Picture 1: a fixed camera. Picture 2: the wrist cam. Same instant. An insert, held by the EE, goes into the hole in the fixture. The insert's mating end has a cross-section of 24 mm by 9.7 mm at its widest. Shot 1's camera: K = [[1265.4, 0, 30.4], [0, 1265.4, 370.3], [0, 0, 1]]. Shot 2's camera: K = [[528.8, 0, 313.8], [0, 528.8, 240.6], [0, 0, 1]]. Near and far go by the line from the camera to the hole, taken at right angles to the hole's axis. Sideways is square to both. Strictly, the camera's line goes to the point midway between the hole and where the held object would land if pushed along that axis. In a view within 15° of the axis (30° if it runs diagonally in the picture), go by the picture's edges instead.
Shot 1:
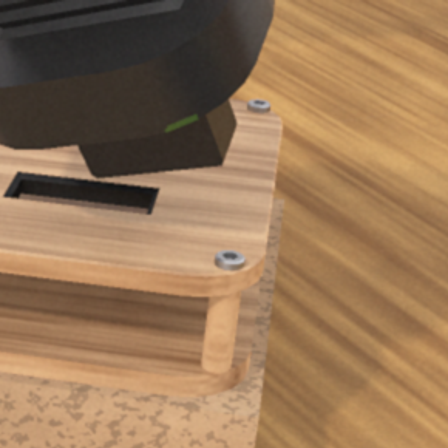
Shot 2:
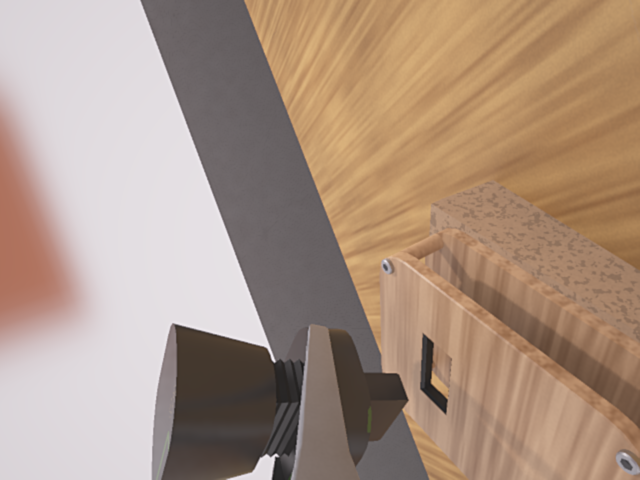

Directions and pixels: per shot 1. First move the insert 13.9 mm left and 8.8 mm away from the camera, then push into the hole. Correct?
No. Swing the insert's rear end 24° right and 15° away from the camera, pivoting on its tip. Roll it 11° counterclockwise, as seen from its rear end. Then make that move, and slide it straight in.

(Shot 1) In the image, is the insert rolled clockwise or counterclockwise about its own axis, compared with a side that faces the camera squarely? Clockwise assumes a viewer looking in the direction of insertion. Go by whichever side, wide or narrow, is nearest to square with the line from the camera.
Clockwise

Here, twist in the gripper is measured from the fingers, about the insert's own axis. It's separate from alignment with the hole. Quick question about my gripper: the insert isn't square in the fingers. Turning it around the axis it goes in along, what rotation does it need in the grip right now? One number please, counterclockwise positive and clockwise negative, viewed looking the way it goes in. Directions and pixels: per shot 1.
17°

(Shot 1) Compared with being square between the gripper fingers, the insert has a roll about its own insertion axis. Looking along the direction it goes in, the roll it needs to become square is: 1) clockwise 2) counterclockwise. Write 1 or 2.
2

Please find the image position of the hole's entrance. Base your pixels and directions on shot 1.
(82, 192)

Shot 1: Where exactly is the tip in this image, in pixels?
(165, 154)

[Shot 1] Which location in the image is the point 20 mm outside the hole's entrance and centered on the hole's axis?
(88, 84)

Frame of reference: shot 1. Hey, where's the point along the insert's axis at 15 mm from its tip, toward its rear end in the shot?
(135, 82)

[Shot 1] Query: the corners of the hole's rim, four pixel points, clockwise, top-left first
(21, 173), (154, 189), (146, 212), (8, 195)

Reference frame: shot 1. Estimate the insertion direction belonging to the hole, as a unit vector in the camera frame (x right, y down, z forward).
[-0.03, 0.85, 0.52]

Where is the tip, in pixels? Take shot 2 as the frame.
(389, 407)

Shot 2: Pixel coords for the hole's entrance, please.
(434, 374)

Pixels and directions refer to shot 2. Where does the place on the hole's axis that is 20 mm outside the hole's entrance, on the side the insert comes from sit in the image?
(382, 407)

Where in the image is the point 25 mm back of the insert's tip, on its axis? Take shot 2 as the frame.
(317, 408)

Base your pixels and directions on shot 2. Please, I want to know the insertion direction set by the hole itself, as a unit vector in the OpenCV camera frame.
[0.85, -0.38, 0.37]

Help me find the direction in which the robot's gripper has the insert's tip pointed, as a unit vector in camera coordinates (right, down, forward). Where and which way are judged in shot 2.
[0.93, 0.09, 0.35]

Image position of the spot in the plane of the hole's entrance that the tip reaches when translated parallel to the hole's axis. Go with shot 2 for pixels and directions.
(418, 390)

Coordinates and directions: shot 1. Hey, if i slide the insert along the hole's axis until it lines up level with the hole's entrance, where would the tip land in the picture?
(159, 218)

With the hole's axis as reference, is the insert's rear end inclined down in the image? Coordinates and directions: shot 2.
No

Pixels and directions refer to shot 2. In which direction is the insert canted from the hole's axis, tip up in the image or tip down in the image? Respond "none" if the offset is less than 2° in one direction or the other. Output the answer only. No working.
Down
